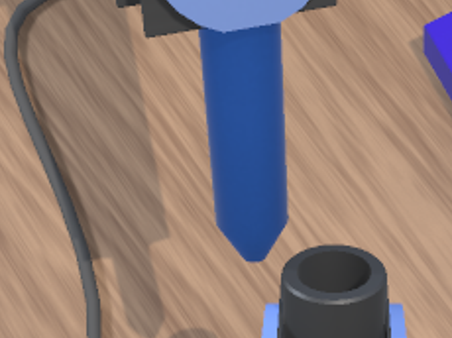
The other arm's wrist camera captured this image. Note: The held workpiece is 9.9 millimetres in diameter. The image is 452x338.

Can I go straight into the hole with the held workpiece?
No. Move the held workpiece 11.0 mm right and 3.5 mm to the near side. Then guide it straight in.

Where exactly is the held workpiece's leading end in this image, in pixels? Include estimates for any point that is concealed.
[254, 256]

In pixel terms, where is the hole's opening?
[334, 271]

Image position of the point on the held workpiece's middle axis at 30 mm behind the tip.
[241, 47]

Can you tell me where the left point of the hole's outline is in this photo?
[296, 272]

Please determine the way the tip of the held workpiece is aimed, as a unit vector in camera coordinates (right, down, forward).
[0.01, 0.81, 0.58]

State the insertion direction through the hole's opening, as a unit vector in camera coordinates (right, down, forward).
[0.00, 0.81, 0.59]

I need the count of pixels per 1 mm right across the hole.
7.3

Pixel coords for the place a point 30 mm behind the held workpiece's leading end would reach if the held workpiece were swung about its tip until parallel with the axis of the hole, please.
[242, 48]

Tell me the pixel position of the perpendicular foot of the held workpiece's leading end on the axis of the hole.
[334, 267]

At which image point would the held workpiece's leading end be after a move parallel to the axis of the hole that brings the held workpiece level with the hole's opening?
[254, 259]
